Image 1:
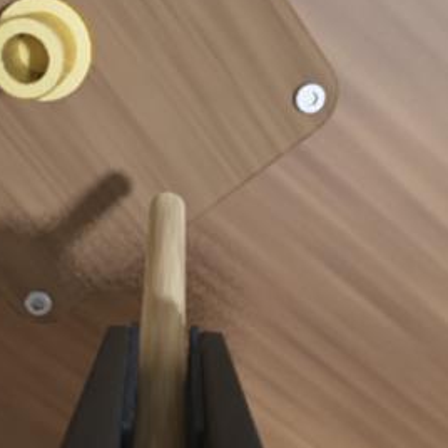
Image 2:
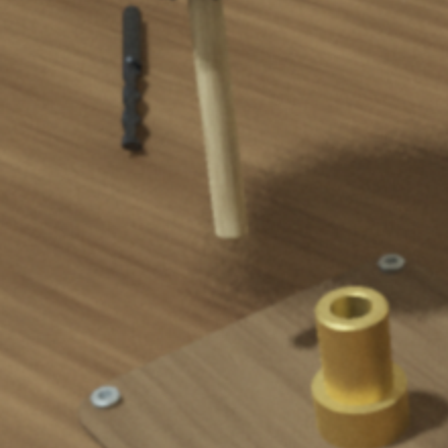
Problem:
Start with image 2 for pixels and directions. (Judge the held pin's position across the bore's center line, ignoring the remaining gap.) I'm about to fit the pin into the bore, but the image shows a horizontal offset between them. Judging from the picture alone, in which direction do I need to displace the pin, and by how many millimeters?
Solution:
Right, 16.4 mm.
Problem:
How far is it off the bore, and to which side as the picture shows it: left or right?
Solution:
16.4 mm to the left
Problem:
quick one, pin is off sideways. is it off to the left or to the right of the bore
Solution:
to the left
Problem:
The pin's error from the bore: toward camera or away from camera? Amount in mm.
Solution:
Away from camera, 22.4 mm.
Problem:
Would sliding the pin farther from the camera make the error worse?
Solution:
Yes
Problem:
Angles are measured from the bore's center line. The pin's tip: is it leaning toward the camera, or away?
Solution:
toward
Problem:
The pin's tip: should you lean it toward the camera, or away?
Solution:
away
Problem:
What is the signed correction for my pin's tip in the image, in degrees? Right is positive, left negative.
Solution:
2.4°
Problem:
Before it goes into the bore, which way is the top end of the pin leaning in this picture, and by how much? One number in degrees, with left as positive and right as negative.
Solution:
-2.4°
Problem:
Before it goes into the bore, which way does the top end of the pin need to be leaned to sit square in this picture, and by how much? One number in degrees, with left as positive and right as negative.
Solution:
2.4°
